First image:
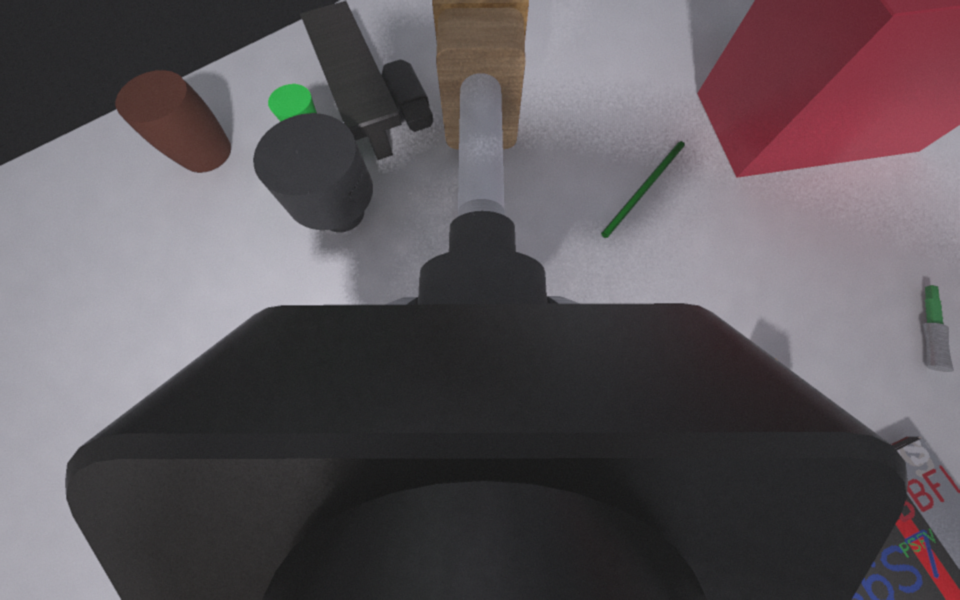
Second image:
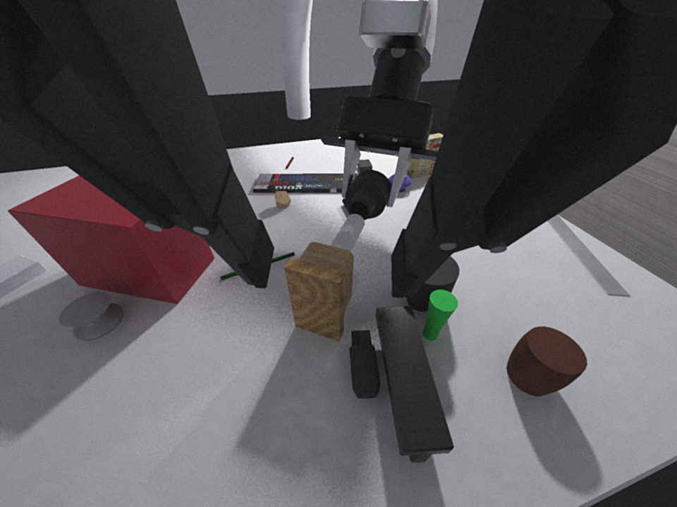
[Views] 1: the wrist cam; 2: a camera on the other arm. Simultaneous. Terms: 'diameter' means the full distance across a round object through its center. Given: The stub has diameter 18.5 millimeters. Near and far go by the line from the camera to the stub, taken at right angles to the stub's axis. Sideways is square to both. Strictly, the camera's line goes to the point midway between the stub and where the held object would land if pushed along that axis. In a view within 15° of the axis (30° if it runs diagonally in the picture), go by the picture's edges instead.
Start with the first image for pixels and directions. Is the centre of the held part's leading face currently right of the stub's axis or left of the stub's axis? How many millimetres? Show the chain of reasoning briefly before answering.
Leading end at [482, 228], stub at [481, 212]
Gap along the axis ≈ 11.0 mm
Pushed straight on, it lands at [482, 203]
Its miss has a component of 0.9 px right
Scale that way ≈ 2.58 px/mm
Offset = 0.9 / 2.58 = 0.3 mm
Answer: 0.3 mm right

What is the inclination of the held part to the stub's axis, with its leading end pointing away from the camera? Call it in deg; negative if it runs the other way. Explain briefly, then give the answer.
If it were straight, the held part would be seen about 60° from end-on
It's seen about 60° from end-on
Its tail end leans 60 - 60 = 0°
Answer: 0

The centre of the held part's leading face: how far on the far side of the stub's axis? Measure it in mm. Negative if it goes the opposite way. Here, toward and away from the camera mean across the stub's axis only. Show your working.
The first image: leading end at [482, 228], stub at [481, 212]
The second image: leading end at [359, 210], stub at [355, 222]
Let g be the gap along the axis, d the offset away from the first image's camera, and s the offset to the right in the first image
s ≈ 0.4 mm
In the first image it looks 5.8 mm out along the axis: 0.84 g + 0.54 d = 5.8
In the second image it looks 11.4 mm out along the axis: 0.62 g - 0.73 d - 0.29 s = 11.4
Solving: g = 11.0 mm, d = -6.4 mm
Answer: -6.4
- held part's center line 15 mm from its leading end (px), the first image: [482, 265]
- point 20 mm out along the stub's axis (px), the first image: [481, 258]
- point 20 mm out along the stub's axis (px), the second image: [361, 211]
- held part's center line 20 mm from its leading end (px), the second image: [365, 200]
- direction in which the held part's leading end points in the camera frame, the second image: [-0.36, 0.62, -0.70]
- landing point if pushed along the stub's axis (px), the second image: [355, 216]

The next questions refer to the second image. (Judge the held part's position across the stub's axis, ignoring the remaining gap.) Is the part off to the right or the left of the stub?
It's off to the left.
